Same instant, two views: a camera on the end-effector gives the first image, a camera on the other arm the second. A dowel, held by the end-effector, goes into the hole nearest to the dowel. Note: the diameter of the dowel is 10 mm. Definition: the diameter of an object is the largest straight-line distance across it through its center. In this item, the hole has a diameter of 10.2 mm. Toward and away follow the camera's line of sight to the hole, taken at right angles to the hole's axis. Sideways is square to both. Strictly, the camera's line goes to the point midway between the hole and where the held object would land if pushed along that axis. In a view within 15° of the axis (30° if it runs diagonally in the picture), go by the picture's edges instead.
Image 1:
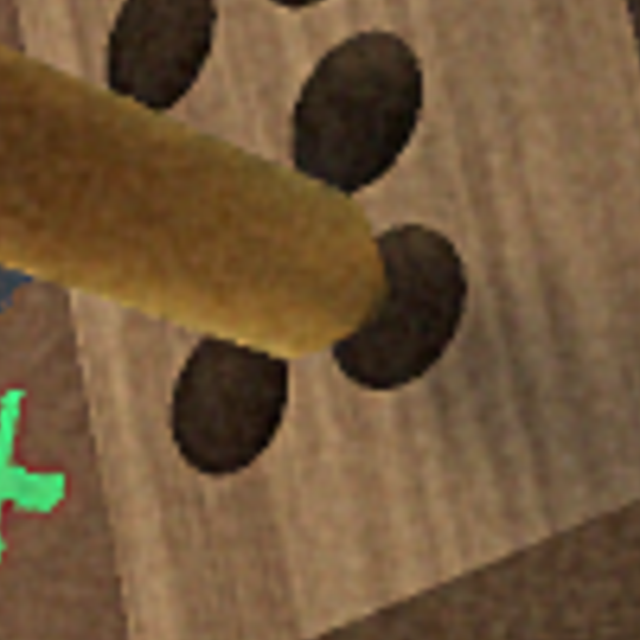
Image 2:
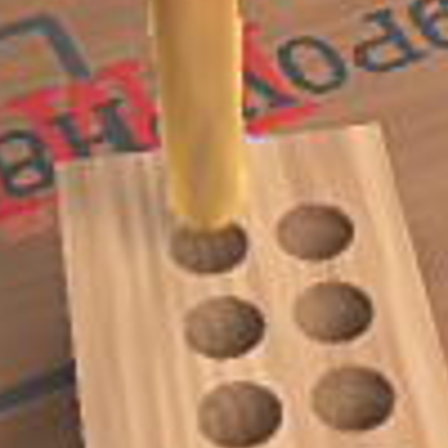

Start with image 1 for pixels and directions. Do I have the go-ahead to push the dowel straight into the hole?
Yes. It's lined up and straight, so push it straight in.
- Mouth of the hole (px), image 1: (395, 307)
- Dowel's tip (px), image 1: (362, 295)
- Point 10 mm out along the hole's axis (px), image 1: (299, 271)
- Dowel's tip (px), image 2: (208, 227)
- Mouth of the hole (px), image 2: (209, 245)
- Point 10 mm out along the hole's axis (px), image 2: (205, 192)
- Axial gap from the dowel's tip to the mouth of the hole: 3.5 mm
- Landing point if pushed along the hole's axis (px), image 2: (209, 245)
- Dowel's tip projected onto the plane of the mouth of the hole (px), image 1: (395, 307)
